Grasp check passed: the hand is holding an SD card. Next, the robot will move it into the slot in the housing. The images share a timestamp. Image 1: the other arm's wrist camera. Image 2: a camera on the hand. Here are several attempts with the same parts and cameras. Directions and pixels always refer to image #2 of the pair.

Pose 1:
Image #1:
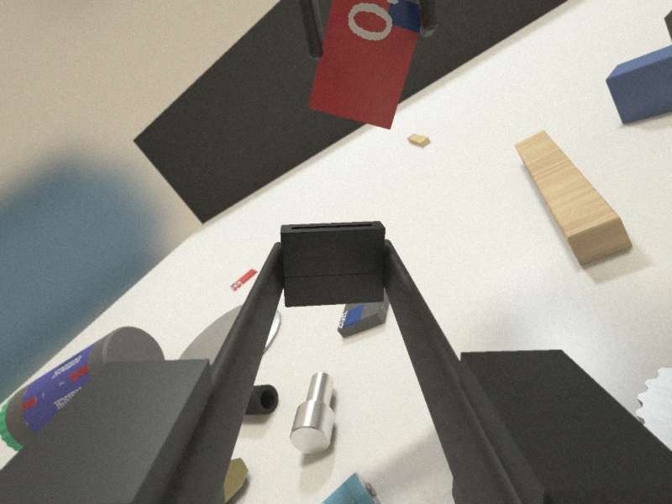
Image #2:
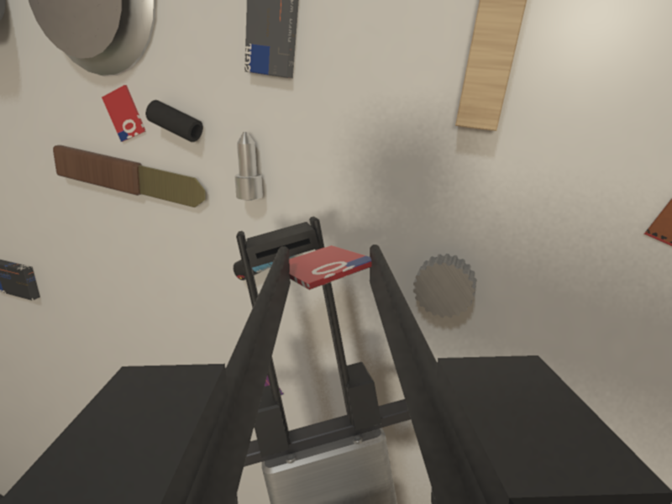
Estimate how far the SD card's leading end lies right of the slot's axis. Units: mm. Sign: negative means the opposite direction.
5
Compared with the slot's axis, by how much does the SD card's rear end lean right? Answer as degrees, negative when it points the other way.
15
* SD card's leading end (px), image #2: [303, 257]
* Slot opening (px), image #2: [283, 248]
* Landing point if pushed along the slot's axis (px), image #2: [294, 241]

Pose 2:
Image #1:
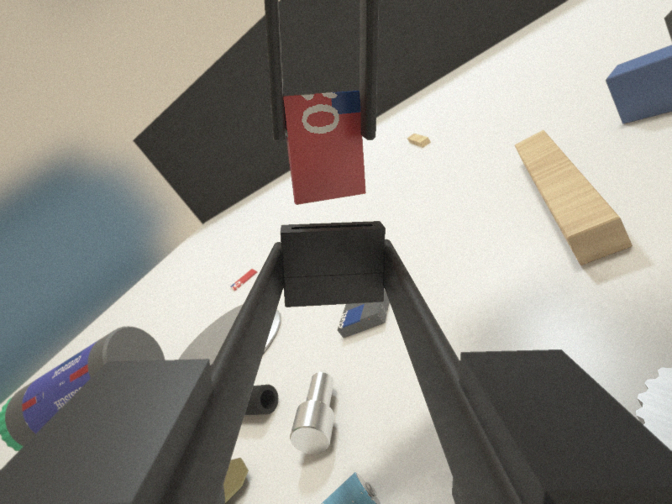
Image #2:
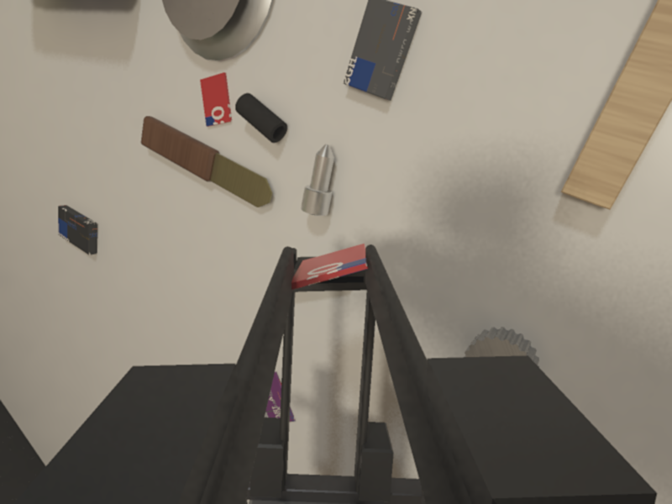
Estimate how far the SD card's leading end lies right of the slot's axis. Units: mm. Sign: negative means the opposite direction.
0
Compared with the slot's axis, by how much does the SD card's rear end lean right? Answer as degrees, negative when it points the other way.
-4
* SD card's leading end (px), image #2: [334, 254]
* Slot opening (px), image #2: [332, 280]
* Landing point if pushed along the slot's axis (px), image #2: [333, 251]

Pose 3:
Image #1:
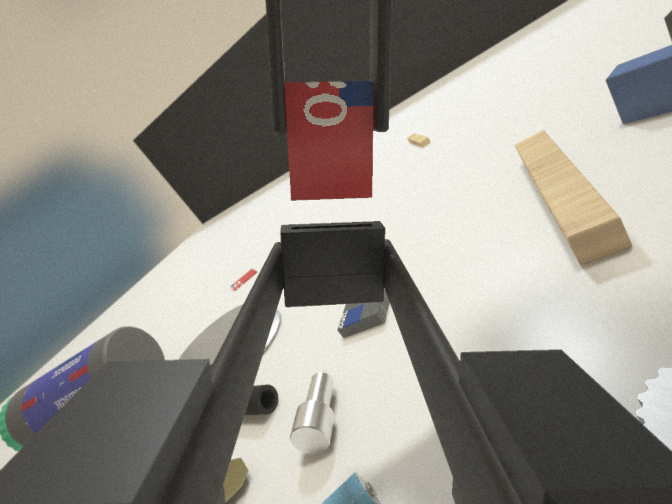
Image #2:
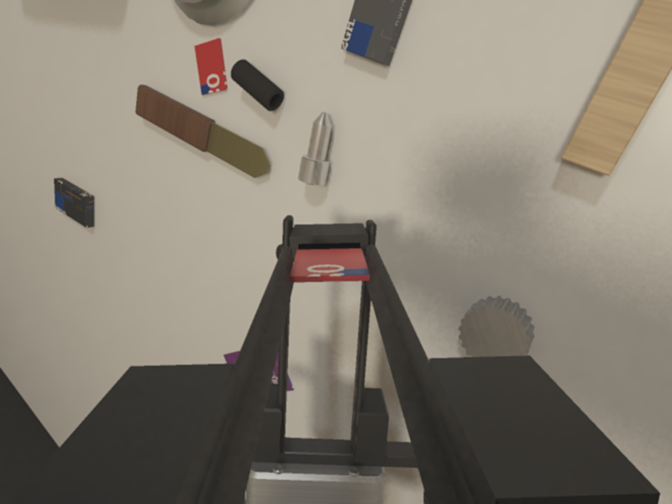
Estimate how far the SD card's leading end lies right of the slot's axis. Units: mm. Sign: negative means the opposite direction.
0
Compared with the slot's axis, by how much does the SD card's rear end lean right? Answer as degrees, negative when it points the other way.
0
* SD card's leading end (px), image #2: [329, 251]
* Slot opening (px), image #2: [329, 246]
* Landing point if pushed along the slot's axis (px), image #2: [329, 246]

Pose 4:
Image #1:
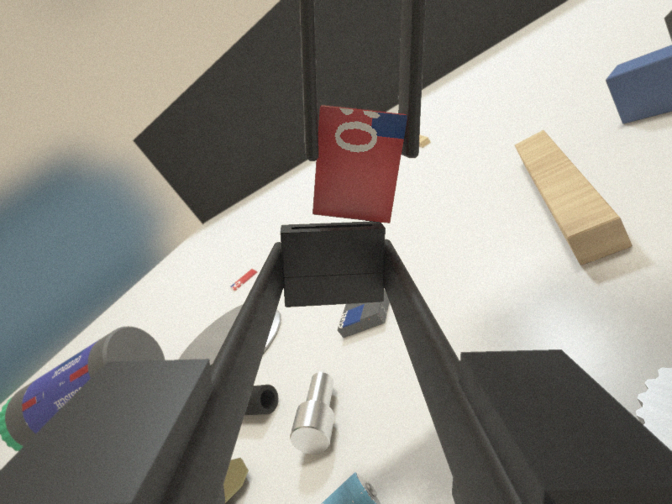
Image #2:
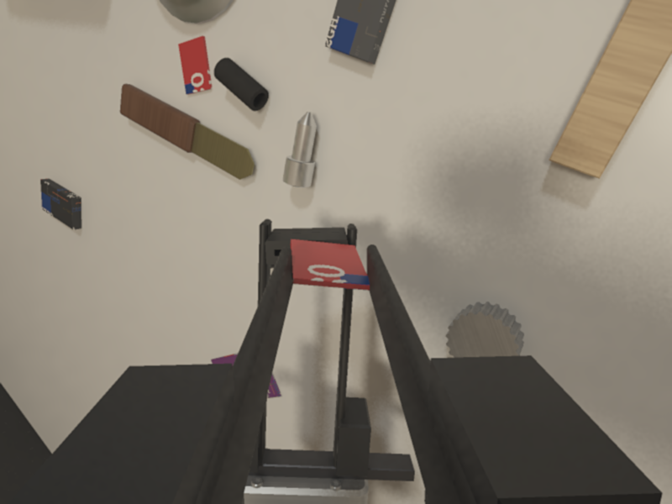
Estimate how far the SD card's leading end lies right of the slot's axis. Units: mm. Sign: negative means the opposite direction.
6
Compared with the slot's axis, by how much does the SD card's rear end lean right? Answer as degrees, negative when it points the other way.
6
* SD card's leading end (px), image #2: [322, 244]
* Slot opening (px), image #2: [306, 252]
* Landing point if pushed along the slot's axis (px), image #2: [322, 243]

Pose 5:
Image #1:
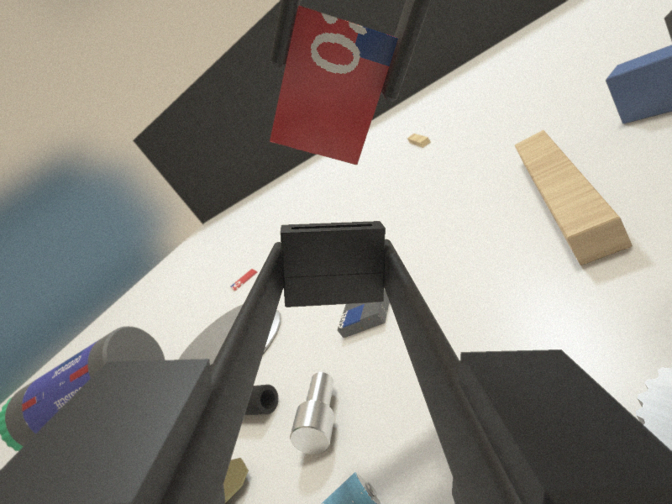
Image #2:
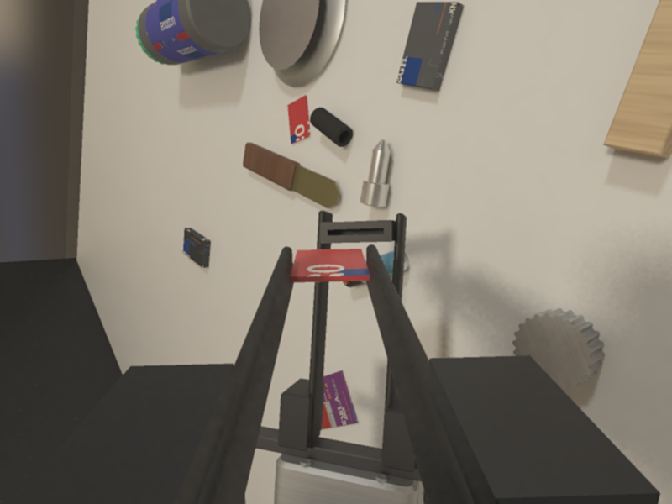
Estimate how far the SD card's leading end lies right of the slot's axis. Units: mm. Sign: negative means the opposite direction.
-5
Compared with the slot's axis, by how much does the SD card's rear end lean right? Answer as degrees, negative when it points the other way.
16
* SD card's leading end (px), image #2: [329, 251]
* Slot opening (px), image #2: [355, 231]
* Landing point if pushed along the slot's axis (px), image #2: [344, 248]
